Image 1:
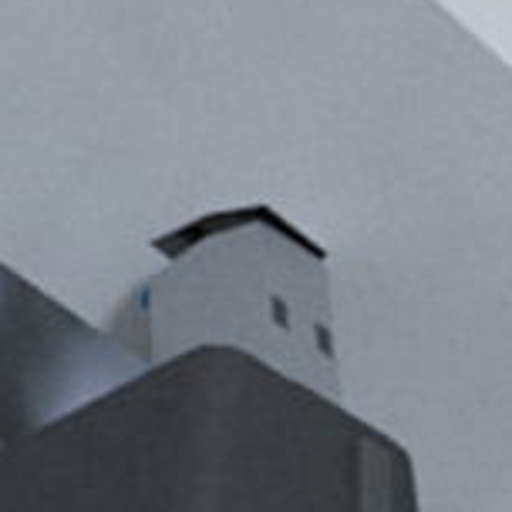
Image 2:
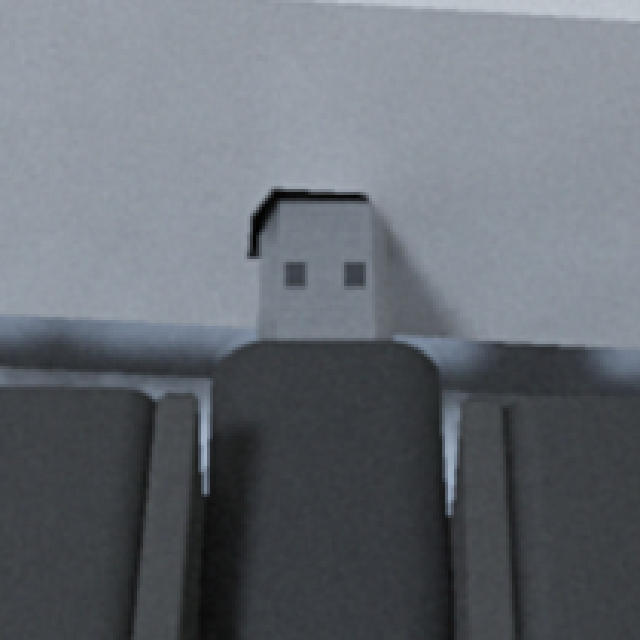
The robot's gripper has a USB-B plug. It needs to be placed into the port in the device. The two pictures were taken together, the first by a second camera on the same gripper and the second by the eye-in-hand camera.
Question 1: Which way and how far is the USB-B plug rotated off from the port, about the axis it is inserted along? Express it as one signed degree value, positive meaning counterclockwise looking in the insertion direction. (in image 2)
+4°
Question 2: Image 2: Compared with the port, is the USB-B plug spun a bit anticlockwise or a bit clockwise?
anticlockwise
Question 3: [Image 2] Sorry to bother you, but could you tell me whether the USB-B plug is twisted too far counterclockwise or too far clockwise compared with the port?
Counterclockwise
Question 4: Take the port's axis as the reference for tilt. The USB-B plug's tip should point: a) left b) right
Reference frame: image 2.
b
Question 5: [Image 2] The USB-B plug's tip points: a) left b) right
a
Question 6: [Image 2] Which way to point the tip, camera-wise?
Toward the camera.
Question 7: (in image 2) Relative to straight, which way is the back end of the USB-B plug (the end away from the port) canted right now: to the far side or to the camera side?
Camera side
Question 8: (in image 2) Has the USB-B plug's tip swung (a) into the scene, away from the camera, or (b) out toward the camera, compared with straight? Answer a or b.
a
